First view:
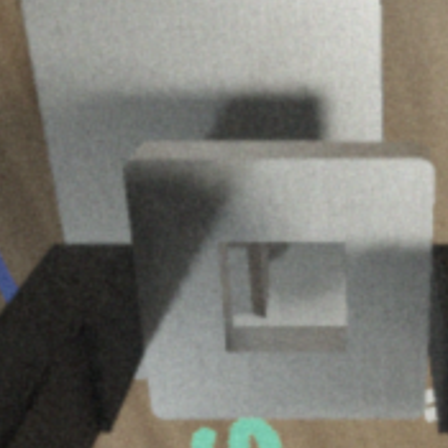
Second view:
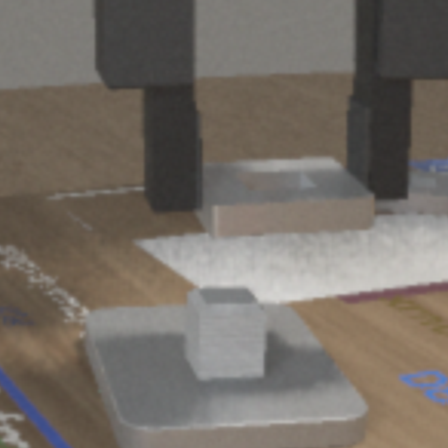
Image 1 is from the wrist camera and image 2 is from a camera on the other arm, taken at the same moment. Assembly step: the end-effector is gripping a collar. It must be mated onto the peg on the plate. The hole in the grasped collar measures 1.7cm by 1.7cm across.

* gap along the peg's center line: 18.4 mm
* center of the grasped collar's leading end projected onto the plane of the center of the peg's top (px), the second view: (271, 280)
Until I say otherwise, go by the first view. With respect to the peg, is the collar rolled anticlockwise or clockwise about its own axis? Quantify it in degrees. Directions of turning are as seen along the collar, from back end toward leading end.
1 degree clockwise
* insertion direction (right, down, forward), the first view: [-0.04, -0.44, 0.90]
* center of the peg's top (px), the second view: (226, 295)
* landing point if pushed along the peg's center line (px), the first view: (291, 226)
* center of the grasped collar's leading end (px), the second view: (275, 210)
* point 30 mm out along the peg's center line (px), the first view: (189, 377)
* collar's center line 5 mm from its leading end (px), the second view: (275, 191)
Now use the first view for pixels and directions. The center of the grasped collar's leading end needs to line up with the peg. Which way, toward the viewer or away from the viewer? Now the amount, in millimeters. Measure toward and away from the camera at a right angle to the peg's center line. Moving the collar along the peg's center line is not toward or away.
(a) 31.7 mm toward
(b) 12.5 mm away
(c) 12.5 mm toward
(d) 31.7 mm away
b
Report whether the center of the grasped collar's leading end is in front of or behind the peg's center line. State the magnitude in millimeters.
12.5 mm in front
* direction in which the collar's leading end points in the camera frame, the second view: [-0.01, 0.92, 0.39]
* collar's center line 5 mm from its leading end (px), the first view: (285, 289)
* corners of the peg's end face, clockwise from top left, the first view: (170, 250), (246, 247), (252, 314), (179, 317)
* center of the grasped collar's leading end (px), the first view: (288, 273)
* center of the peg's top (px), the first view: (212, 283)
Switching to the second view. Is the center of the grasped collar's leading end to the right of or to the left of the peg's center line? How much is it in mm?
10.9 mm right
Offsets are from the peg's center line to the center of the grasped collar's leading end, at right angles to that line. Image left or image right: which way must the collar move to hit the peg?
Image left
